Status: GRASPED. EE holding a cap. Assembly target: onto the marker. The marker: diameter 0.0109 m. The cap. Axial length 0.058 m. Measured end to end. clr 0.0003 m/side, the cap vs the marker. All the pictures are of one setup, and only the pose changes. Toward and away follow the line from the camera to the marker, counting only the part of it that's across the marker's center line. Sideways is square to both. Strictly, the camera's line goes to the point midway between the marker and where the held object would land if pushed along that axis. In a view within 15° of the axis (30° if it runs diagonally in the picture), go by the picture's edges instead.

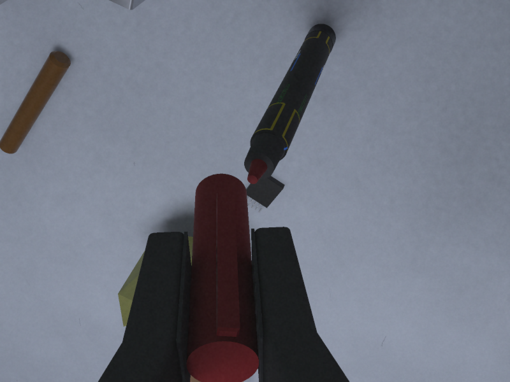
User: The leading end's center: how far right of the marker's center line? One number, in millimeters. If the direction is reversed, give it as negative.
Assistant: -6.3
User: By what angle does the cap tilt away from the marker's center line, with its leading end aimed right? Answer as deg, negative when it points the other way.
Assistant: -17
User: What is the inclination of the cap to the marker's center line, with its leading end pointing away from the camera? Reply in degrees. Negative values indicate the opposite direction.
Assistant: 9
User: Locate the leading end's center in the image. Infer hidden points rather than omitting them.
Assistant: (221, 193)
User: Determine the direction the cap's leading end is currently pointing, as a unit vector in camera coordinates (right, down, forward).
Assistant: [-0.06, -0.60, 0.80]

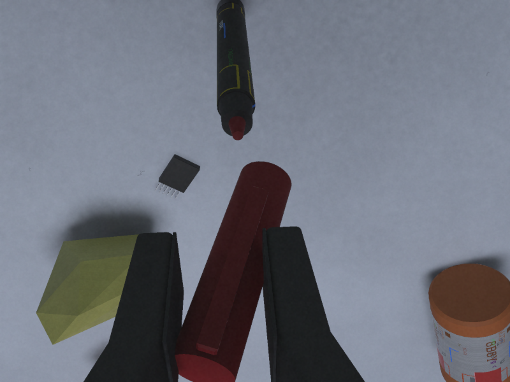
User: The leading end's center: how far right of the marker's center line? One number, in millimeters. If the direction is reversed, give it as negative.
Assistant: 7.0
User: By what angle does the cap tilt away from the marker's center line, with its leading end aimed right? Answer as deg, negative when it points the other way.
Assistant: 18
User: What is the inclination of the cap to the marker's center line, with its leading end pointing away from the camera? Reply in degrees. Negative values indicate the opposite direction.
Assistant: -10
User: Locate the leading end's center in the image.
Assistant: (266, 179)
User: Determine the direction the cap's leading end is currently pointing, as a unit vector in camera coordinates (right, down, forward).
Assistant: [0.25, -0.72, 0.65]
